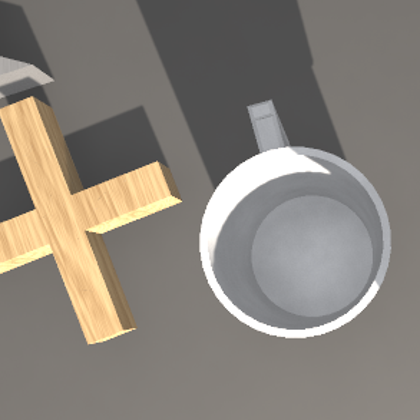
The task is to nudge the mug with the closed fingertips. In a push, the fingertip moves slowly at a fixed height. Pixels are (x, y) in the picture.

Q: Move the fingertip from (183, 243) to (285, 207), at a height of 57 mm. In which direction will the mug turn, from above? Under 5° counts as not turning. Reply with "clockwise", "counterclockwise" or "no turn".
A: clockwise
